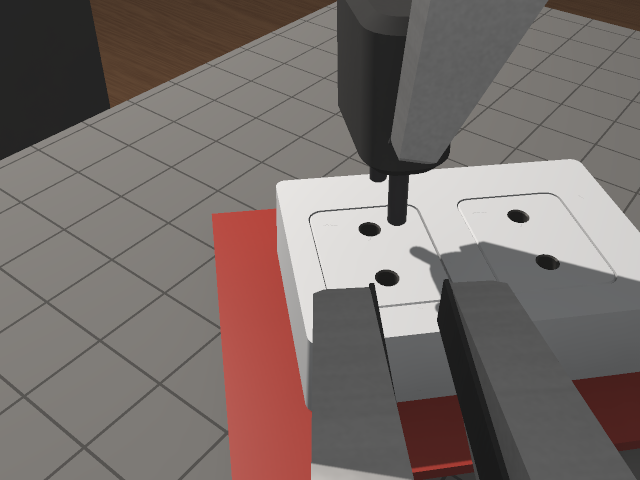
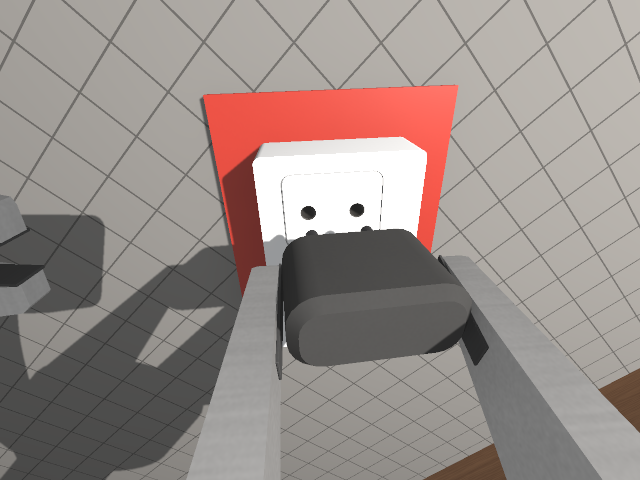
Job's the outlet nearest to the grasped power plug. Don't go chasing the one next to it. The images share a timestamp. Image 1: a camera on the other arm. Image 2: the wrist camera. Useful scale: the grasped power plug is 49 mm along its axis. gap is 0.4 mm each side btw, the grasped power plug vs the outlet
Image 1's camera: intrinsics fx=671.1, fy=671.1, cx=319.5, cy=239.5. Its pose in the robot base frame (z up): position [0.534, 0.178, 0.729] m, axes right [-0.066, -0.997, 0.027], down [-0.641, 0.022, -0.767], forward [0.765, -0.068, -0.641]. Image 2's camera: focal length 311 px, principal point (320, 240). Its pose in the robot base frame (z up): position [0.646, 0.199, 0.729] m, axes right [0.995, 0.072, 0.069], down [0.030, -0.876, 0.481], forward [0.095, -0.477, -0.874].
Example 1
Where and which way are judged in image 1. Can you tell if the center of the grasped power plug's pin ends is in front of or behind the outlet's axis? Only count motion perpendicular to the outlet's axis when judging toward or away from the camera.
behind
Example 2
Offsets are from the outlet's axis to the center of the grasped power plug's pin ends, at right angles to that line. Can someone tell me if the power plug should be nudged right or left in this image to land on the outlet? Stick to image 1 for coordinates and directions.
It should be nudged left.
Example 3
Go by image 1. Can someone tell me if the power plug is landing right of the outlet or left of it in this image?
It's landing right of it.
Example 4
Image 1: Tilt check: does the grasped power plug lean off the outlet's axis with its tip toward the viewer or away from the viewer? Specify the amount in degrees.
toward, 3°
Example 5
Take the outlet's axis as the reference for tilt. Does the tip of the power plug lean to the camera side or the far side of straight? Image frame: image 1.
It leans to the camera side, by 3°.
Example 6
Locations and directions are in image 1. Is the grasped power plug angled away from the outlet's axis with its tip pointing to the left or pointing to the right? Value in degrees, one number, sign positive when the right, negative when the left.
3
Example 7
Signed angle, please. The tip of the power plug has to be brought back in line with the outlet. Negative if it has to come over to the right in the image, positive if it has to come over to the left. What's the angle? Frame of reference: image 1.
3°
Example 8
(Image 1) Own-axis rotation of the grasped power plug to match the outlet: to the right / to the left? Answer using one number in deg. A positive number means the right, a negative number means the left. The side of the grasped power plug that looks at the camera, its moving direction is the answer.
1
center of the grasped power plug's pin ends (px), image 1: (386, 199)
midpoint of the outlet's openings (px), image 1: (378, 252)
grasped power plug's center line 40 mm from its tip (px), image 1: (393, 34)
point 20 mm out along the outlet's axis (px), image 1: (385, 188)
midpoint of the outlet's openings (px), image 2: (332, 211)
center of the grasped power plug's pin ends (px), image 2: (339, 232)
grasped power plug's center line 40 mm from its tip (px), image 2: (371, 305)
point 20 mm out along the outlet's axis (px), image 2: (339, 235)
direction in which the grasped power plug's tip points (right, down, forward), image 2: [-0.13, -0.44, 0.89]
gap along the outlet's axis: 16.3 mm
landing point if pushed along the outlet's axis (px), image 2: (333, 213)
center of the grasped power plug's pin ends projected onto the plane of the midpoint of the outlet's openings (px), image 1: (381, 251)
